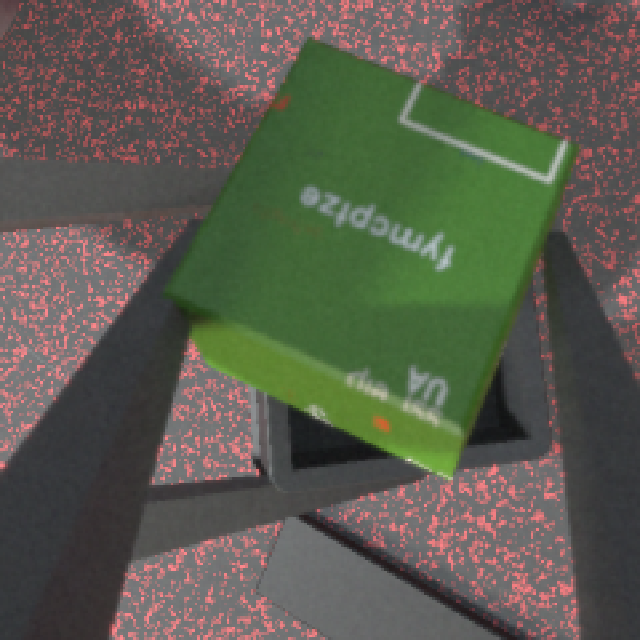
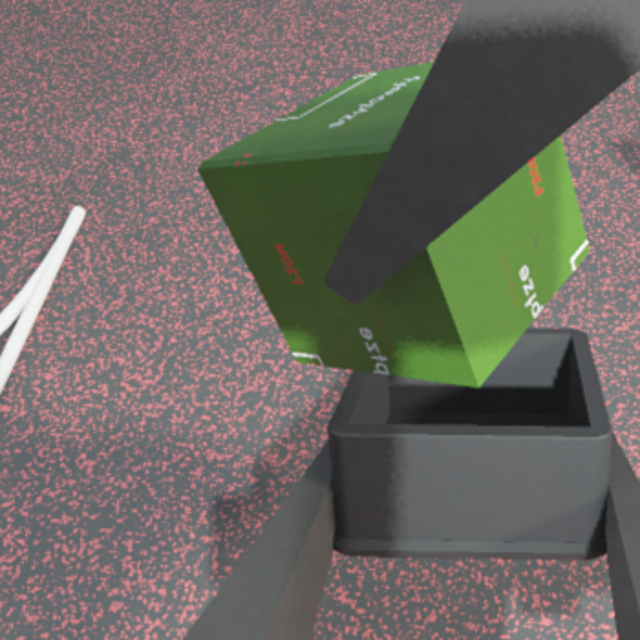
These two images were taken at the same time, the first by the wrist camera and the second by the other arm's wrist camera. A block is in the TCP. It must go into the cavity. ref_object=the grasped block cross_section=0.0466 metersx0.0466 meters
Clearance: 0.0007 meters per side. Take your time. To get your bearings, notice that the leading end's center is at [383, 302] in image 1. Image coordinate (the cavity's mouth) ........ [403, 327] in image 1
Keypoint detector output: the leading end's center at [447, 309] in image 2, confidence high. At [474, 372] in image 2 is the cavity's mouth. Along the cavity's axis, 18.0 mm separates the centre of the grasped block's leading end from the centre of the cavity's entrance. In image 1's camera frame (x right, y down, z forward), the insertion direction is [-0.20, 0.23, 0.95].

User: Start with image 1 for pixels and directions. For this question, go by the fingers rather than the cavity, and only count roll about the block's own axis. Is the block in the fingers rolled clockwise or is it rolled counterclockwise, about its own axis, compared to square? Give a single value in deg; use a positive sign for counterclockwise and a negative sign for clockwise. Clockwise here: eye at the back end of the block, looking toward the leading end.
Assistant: -22
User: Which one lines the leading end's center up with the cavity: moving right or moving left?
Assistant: Right
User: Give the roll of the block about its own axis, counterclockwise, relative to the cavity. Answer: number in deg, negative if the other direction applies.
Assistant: -31
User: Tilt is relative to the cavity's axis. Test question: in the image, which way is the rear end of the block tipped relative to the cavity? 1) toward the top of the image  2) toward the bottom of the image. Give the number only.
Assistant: 1
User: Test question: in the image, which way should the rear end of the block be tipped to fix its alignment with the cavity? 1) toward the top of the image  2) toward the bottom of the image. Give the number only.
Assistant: 2
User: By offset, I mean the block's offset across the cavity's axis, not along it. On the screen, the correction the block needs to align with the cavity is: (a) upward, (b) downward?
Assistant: (b) downward
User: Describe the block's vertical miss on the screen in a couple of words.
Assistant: Too far up
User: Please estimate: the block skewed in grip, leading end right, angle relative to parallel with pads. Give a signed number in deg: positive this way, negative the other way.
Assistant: 0
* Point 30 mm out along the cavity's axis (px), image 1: [437, 330]
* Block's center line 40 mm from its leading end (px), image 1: [379, 228]
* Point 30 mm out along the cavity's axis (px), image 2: [474, 246]
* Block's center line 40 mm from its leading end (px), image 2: [379, 130]
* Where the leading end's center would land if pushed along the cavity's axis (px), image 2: [448, 386]
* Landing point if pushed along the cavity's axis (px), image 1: [367, 302]
